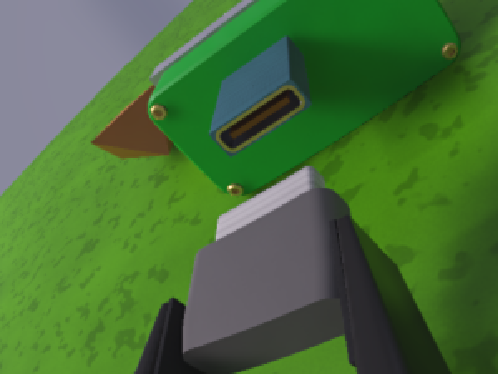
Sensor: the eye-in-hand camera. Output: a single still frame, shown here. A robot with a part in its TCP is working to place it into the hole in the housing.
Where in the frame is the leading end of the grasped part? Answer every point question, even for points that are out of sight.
x=270, y=201

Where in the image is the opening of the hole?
x=259, y=120

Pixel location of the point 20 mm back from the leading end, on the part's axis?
x=268, y=282

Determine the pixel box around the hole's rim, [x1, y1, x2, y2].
[219, 89, 300, 148]

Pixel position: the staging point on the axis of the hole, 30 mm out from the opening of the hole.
x=254, y=199

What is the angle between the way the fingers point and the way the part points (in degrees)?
0 degrees

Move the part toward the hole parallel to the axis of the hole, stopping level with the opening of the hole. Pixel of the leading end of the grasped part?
x=271, y=120

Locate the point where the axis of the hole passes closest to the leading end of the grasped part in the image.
x=254, y=200

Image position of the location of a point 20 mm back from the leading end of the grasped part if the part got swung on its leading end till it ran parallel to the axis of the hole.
x=269, y=282

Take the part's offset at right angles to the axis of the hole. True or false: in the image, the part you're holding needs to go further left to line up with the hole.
True

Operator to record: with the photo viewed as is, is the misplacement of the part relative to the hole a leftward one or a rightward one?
Rightward

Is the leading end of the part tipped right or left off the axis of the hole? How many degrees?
0 degrees

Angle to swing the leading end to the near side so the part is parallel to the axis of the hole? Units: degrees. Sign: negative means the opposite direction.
0
